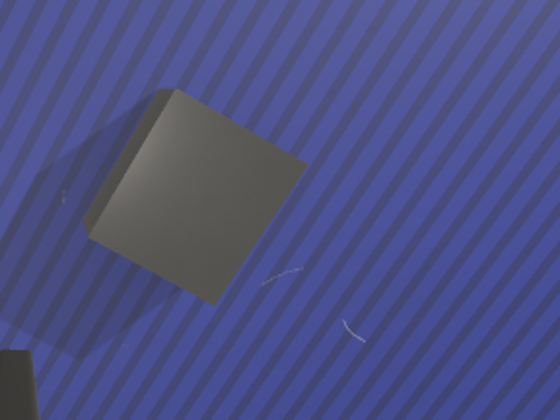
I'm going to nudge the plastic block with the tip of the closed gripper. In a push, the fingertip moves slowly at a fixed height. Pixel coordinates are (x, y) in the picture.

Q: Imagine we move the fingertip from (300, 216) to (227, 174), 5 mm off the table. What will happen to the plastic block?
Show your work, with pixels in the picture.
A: In the picture, it goes mostly left.
The center of mass is at (185, 194). Projected to the push's height, it's at (180, 190).
The push's line passes above the center of mass.
Pushing left, above the center of mass, turns it counterclockwise.
Answer: It slides, and turns counterclockwise by about 30° (seen from above).
